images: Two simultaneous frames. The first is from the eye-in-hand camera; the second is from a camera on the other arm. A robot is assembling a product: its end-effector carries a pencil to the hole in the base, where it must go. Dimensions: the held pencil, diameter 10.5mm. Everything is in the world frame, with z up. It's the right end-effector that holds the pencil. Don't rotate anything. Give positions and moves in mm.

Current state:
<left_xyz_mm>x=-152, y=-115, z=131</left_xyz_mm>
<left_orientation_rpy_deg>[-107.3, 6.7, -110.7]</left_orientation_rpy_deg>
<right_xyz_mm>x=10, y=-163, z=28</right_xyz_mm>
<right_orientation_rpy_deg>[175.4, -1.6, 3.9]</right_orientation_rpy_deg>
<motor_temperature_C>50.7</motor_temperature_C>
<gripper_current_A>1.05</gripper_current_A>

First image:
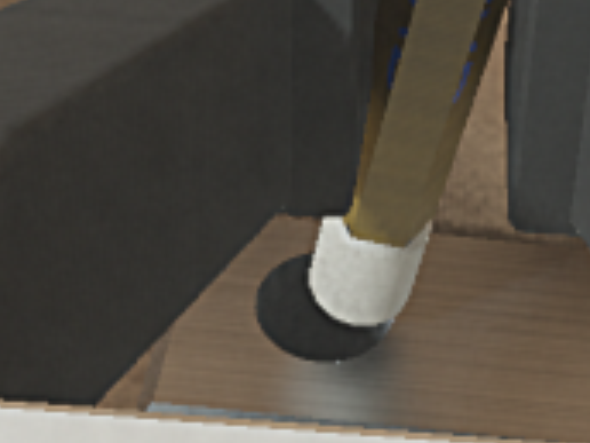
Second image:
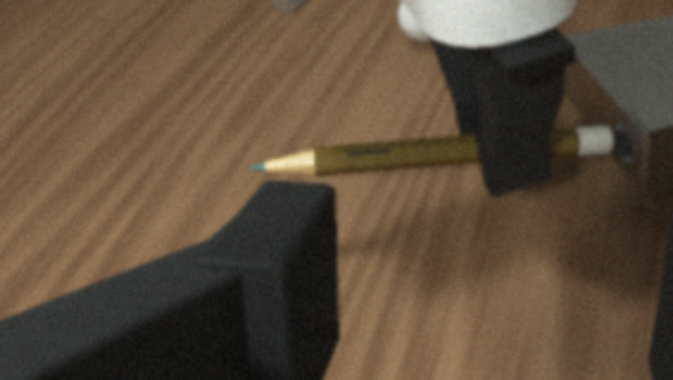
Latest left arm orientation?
[-107.3, 6.7, -110.7]
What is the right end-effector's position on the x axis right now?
10 mm
